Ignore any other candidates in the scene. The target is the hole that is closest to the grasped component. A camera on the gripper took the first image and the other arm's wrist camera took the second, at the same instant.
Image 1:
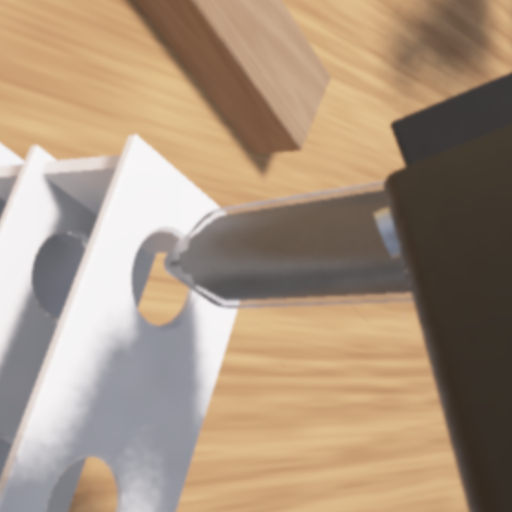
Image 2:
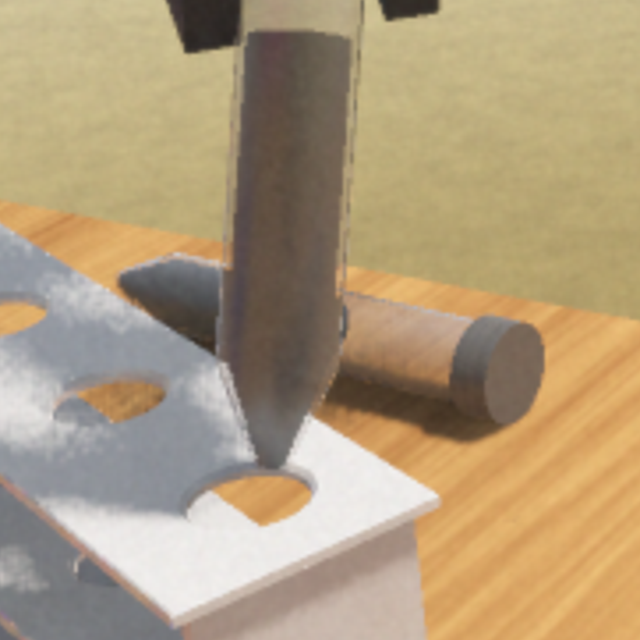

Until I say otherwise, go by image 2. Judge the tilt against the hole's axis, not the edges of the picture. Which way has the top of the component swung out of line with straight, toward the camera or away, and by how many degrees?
Away from the camera, 7°

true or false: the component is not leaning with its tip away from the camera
true

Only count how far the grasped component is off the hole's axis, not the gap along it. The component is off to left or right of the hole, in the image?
Right

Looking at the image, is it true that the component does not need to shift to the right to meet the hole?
Yes

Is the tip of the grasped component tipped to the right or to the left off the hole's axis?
left

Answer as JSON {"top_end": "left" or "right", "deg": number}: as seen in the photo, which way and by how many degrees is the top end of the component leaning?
{"top_end": "right", "deg": 10}

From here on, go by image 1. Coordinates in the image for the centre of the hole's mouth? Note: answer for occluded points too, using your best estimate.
(167, 278)

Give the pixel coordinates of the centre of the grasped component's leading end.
(172, 263)

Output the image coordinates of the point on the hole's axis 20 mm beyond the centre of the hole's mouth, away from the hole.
(247, 280)

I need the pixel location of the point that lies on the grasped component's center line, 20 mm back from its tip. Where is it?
(239, 256)

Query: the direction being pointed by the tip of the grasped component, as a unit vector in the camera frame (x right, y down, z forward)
[-0.62, 0.10, 0.78]

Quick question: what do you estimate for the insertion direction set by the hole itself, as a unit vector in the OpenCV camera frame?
[-0.76, 0.02, 0.65]

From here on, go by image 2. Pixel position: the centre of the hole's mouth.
(248, 494)

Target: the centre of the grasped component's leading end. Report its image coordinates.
(270, 469)

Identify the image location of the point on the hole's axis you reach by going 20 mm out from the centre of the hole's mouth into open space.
(233, 374)

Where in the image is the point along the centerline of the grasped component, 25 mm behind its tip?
(281, 308)

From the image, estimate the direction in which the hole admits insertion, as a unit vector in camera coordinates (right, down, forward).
[0.06, 0.96, 0.26]

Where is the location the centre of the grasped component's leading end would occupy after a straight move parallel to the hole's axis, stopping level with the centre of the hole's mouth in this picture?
(273, 490)

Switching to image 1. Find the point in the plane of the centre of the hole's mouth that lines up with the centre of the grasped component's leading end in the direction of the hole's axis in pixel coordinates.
(159, 263)

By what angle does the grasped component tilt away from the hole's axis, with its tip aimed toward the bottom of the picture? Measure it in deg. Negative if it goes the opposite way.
4

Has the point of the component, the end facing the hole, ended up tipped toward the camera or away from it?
Away from it

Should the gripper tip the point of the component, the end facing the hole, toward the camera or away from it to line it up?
Toward the camera

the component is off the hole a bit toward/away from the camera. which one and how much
toward, 2.3 mm

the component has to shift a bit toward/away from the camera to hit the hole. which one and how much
away, 2.3 mm
